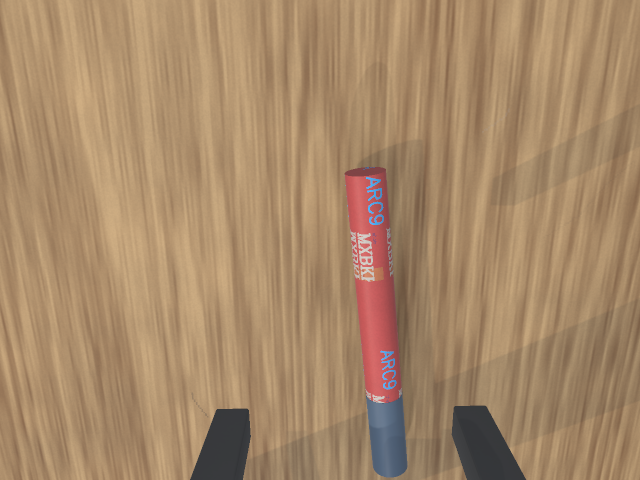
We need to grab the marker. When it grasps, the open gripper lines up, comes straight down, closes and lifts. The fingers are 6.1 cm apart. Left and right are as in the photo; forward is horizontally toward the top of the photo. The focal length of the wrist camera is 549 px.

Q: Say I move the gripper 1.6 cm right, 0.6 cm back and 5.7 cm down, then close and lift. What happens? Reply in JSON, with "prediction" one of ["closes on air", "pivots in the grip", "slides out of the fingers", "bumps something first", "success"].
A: {"prediction": "closes on air"}

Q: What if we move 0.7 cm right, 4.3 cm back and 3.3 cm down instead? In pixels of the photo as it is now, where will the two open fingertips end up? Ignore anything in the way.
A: (284, 460) and (443, 458)

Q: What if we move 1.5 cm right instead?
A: (299, 424) and (502, 421)

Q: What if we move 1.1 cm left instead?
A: (212, 423) and (415, 421)

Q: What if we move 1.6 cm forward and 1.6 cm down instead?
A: (254, 350) and (445, 347)
